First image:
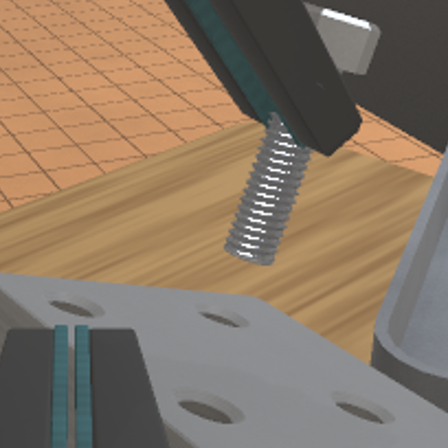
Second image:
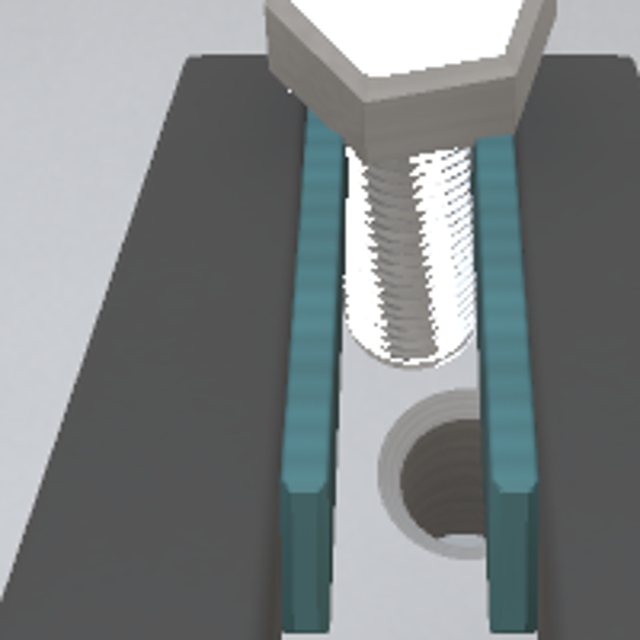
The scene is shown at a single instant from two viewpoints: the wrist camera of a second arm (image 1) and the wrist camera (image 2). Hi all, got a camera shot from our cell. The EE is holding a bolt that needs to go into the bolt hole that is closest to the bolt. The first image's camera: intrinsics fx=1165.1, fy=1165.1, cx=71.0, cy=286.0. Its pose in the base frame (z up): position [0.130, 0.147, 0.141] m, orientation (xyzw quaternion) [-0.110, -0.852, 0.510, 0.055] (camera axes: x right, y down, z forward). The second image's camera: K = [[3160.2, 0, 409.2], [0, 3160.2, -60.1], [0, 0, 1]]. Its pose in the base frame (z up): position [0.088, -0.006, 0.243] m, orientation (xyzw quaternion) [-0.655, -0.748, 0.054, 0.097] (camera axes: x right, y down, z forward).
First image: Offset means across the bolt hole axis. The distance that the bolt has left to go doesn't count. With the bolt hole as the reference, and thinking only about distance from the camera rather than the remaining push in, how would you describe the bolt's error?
Further from the camera than the target
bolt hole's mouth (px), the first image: (207, 405)
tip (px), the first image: (247, 256)
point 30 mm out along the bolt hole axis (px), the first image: (275, 217)
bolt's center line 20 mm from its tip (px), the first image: (294, 125)
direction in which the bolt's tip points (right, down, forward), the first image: [-0.29, 0.92, 0.28]
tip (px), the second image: (412, 309)
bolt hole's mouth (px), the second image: (468, 472)
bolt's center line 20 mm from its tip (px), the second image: (412, 138)
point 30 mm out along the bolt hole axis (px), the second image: (477, 255)
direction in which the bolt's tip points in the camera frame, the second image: [0.00, 0.54, 0.84]
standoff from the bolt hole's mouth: 22.8 mm
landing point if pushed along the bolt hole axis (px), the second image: (412, 469)
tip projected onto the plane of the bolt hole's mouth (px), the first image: (198, 394)
